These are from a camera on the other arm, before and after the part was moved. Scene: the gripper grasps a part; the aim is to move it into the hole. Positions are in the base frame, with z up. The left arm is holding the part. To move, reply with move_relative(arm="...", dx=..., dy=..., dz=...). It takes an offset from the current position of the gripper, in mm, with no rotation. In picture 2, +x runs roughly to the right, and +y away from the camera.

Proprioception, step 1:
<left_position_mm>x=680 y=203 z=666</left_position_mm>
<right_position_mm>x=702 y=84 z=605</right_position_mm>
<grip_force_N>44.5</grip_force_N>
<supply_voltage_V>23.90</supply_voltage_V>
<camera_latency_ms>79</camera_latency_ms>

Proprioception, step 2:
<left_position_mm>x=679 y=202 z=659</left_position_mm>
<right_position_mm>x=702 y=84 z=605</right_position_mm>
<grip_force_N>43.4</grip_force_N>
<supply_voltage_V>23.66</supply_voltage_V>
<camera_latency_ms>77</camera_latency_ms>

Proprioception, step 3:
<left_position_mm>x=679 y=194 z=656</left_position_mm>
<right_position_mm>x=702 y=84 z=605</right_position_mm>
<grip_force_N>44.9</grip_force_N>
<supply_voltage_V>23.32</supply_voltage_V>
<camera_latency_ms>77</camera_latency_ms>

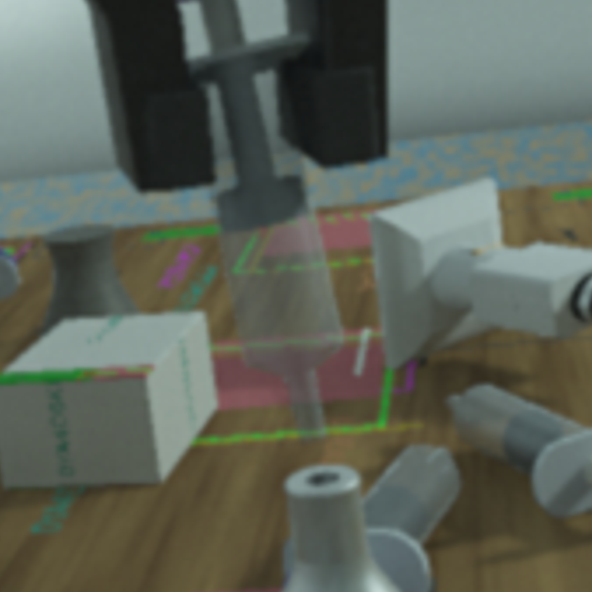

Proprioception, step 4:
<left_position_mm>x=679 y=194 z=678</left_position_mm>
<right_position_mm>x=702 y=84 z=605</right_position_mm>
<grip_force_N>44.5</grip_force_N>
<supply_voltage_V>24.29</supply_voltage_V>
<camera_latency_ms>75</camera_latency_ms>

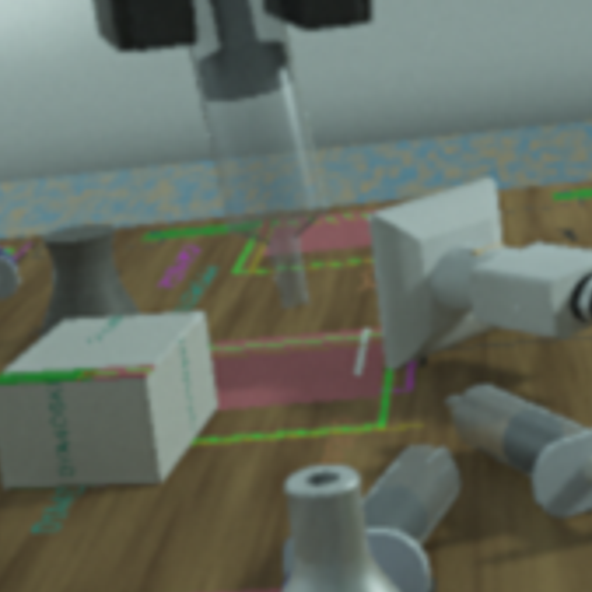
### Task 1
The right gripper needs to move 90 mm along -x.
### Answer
move_relative(arm="right", dx=-90, dy=0, dz=0)
